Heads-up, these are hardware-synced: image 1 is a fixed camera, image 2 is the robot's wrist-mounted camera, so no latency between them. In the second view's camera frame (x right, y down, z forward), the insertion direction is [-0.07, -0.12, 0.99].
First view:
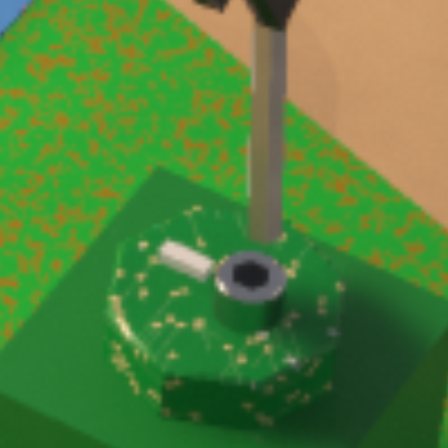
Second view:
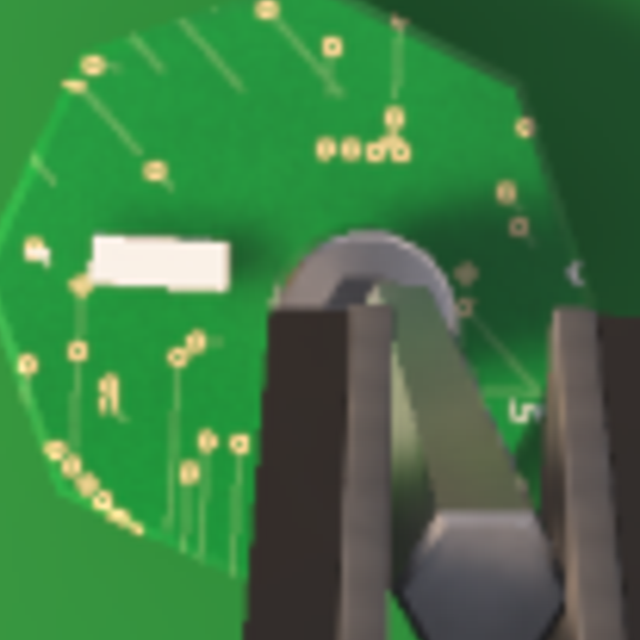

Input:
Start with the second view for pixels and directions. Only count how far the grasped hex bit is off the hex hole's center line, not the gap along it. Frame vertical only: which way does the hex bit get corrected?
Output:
Toward the bottom

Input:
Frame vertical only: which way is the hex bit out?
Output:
Toward the top

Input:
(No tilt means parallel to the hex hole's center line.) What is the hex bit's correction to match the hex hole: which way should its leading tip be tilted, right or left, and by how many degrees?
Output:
Left, 3 degrees

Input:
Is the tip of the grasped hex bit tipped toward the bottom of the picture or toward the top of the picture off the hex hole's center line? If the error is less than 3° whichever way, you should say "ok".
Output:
ok

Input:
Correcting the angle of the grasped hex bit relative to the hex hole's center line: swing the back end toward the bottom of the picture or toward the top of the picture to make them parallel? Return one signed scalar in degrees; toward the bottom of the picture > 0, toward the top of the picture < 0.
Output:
-1
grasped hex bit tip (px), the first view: (264, 233)
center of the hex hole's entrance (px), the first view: (251, 275)
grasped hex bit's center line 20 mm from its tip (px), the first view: (266, 151)
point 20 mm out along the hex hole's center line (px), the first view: (260, 196)
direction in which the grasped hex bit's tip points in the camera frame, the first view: [0.06, 0.70, 0.71]
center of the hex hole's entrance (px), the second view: (366, 323)
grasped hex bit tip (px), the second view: (400, 327)
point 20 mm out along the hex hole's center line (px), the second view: (393, 351)
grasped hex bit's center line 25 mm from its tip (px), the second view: (416, 376)
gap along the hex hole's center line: 10.8 mm
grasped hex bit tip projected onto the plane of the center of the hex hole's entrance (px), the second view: (386, 313)
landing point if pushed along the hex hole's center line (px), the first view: (259, 275)

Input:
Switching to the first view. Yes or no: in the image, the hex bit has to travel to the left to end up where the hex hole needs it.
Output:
Yes

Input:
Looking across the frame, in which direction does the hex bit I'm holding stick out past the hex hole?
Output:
To the right.
